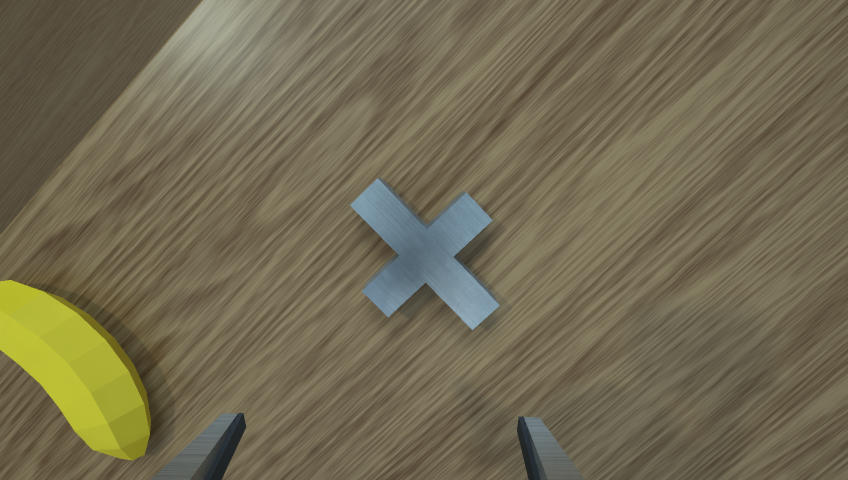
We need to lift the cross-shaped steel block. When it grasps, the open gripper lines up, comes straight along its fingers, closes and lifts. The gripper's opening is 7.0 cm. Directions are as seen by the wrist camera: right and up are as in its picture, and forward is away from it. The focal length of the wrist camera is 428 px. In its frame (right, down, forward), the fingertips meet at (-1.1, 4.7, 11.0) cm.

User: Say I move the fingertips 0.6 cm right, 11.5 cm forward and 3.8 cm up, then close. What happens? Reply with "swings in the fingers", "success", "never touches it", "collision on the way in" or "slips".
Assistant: success
